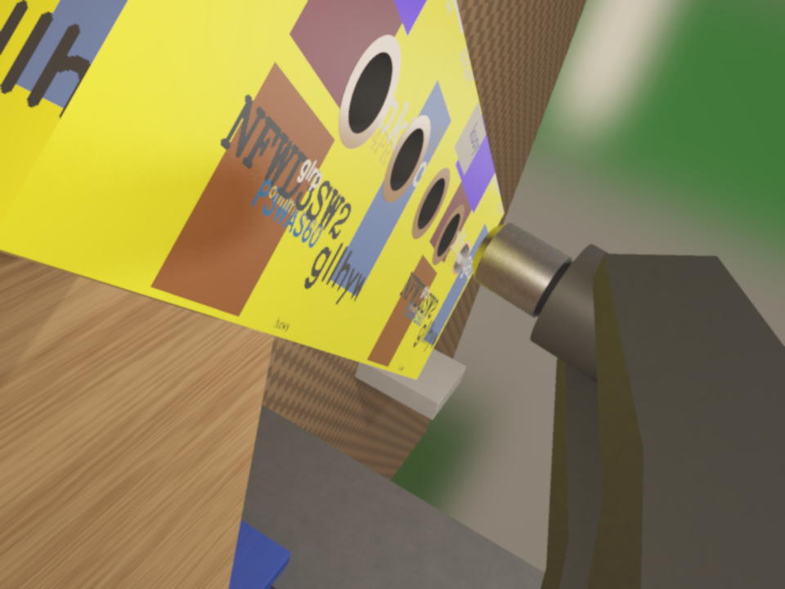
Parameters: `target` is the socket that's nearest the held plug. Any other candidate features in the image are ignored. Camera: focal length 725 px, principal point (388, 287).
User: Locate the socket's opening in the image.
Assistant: (407, 159)

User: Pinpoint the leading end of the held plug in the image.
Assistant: (485, 247)

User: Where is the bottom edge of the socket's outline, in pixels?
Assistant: (393, 190)

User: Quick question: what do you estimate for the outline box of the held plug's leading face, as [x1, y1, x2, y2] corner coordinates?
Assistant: [471, 226, 499, 267]

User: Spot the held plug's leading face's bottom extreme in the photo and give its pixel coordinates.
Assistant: (473, 267)

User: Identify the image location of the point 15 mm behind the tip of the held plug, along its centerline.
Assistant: (567, 296)

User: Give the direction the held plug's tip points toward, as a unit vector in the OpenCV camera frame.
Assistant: [-0.79, -0.52, 0.34]

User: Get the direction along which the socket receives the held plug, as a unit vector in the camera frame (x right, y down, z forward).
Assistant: [-0.86, -0.44, 0.27]

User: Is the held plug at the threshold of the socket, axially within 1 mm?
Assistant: No

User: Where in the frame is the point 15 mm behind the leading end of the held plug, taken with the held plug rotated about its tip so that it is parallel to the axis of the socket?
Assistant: (572, 288)

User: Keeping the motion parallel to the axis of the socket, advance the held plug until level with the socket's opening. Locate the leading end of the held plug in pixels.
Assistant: (383, 198)

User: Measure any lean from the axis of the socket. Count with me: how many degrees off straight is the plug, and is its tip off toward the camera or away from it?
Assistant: 5 degrees, away from the camera.

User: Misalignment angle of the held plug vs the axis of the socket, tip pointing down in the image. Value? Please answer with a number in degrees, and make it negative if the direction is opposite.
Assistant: -5

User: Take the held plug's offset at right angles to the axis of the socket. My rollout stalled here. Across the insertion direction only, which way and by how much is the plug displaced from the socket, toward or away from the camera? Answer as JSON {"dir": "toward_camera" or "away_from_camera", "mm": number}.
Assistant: {"dir": "toward_camera", "mm": 2.9}

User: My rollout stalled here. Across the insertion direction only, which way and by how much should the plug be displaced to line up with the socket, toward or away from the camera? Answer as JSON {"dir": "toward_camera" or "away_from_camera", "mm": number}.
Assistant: {"dir": "away_from_camera", "mm": 2.9}
